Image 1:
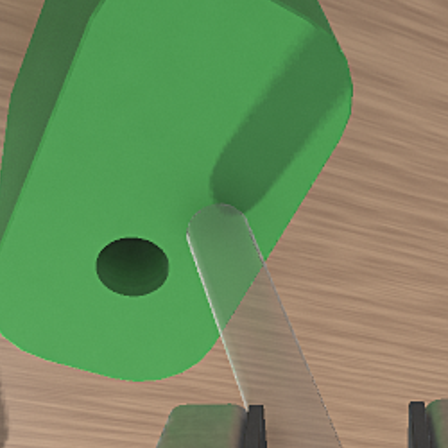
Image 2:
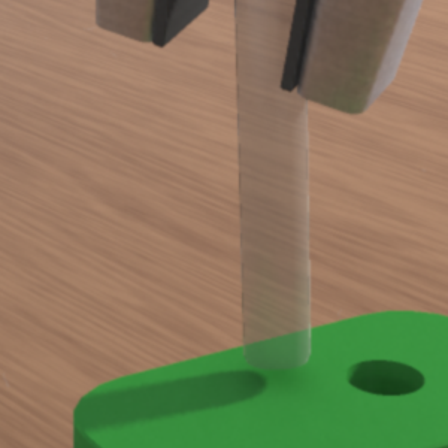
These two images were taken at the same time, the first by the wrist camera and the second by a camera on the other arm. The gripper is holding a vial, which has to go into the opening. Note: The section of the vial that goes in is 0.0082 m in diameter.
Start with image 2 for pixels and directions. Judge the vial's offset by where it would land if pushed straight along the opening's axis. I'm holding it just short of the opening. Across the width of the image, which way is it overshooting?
To the left.
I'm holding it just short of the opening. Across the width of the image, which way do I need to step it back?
To the right.
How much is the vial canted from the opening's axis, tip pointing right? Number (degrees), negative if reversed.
5
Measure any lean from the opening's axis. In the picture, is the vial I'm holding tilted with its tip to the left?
No
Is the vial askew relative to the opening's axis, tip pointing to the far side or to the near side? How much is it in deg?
8 degrees to the near side
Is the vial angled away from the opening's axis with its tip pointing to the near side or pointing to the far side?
Near side
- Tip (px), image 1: [216, 226]
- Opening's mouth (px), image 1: [132, 267]
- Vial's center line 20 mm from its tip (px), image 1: [256, 333]
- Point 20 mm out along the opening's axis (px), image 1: [139, 365]
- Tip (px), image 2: [276, 360]
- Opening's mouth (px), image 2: [384, 377]
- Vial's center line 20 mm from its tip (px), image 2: [274, 201]
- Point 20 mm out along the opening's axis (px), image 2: [399, 227]
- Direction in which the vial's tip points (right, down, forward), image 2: [0.07, 0.94, 0.32]
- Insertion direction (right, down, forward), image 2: [0.02, 0.89, 0.46]
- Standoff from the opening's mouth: 2.4 mm
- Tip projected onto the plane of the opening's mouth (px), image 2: [275, 377]
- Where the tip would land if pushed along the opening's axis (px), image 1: [214, 217]
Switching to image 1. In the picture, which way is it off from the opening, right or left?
right
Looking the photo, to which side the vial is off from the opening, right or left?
Right
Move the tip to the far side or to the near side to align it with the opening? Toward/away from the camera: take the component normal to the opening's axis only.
Far side
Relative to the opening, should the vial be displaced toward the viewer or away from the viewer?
Away from the viewer
